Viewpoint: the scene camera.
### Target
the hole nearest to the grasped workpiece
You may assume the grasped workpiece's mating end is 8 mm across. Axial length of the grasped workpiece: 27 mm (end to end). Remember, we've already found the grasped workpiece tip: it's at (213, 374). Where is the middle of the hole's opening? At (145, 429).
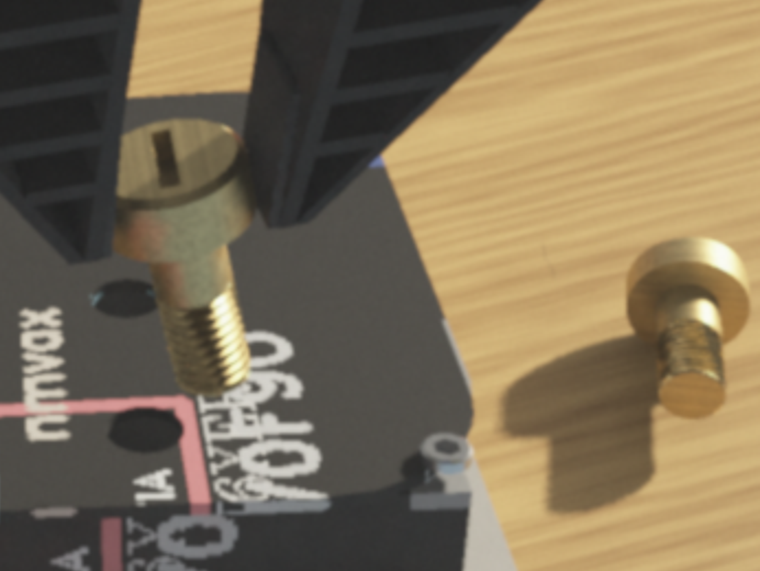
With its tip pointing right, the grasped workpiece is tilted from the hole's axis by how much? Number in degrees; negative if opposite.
10
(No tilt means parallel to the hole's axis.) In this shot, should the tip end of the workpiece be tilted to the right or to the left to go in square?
It should be tilted to the left.
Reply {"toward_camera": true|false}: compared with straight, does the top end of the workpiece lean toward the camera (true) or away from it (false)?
{"toward_camera": true}
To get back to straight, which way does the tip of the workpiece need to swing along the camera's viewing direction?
Toward the camera
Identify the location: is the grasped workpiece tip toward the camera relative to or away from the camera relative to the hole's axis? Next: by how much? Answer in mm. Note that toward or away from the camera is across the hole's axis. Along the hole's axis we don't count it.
Toward, 3.2 mm
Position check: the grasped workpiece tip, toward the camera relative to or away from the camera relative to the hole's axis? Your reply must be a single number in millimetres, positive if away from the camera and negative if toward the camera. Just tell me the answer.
-3.2
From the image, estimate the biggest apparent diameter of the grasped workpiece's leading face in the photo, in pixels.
75 px
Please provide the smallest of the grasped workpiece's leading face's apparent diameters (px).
46 px
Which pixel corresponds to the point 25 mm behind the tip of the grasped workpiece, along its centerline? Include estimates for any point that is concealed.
(169, 177)
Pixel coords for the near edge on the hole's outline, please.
(144, 453)
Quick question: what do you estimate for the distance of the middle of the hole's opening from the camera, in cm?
20.7 cm
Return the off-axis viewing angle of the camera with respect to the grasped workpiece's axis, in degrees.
51 degrees
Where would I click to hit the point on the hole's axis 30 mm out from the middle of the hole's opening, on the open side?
(141, 191)
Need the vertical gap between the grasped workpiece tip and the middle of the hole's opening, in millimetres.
9.8 mm
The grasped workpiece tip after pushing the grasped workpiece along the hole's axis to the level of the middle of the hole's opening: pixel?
(212, 448)
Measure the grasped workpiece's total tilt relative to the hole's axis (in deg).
11 degrees
